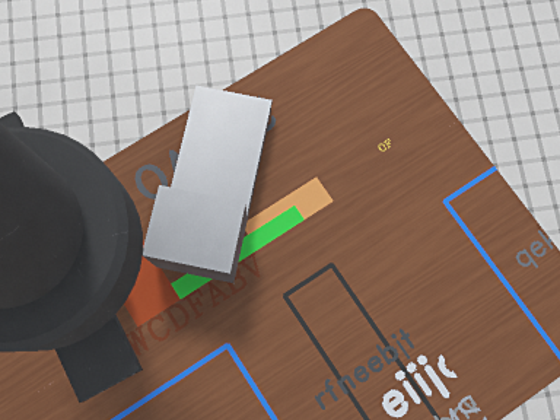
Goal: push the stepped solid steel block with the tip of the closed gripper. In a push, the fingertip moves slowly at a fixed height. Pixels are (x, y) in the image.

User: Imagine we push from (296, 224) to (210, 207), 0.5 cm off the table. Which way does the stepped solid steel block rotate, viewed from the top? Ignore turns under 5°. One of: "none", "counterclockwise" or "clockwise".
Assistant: none

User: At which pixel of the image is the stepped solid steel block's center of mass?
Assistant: (208, 202)

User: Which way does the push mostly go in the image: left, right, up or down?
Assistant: left
